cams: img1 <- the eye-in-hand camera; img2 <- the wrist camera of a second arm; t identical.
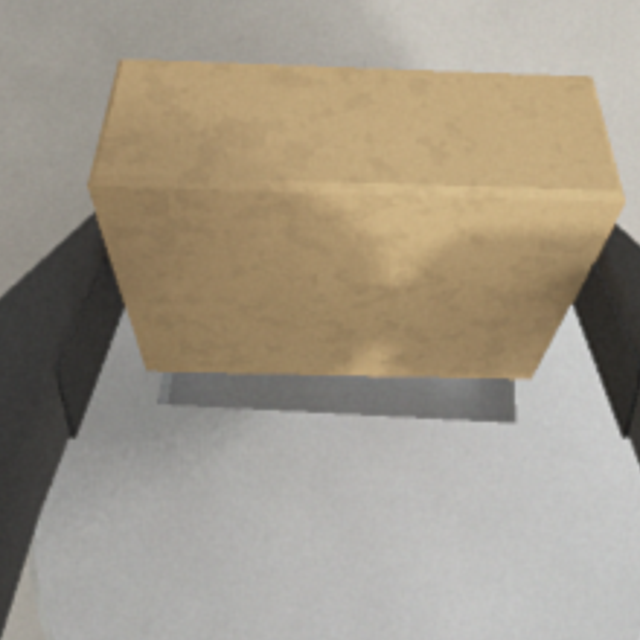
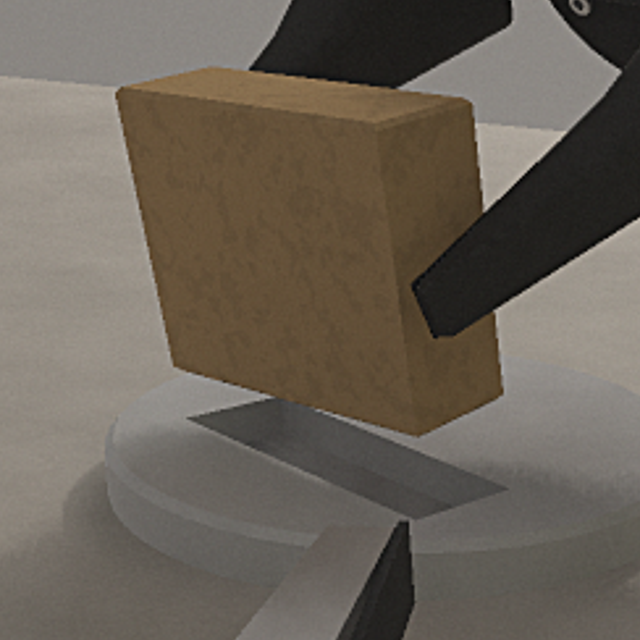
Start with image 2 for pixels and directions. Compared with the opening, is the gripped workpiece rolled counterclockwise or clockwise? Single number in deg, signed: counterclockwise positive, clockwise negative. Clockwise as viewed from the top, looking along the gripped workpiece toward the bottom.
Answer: 3
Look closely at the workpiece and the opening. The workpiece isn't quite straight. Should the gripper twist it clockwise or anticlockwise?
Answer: clockwise
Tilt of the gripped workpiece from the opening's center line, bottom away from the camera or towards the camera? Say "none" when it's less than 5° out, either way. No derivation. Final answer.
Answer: none
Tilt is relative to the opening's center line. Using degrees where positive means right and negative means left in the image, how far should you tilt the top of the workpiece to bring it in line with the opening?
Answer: 7°
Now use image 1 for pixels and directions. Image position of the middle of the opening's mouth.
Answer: [339, 353]
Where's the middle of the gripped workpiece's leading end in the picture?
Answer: [340, 320]
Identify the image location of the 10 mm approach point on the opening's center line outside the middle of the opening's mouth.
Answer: [338, 333]
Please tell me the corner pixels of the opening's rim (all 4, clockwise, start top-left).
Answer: [177, 290], [510, 306], [516, 423], [156, 404]
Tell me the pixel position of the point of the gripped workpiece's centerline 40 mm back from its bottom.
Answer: [356, 162]
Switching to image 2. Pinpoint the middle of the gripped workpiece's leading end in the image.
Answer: [333, 384]
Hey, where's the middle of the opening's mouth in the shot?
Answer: [342, 452]
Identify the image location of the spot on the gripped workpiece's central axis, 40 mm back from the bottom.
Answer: [294, 141]
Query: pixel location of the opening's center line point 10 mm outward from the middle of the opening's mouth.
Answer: [341, 396]
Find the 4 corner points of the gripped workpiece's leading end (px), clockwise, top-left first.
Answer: [181, 370], [261, 339], [496, 399], [417, 437]
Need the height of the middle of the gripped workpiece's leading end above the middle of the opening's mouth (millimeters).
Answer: 12 mm
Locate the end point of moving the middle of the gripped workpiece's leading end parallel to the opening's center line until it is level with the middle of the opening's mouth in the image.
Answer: [335, 453]
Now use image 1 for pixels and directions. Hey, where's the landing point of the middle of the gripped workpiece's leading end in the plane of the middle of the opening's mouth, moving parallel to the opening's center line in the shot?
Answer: [341, 347]
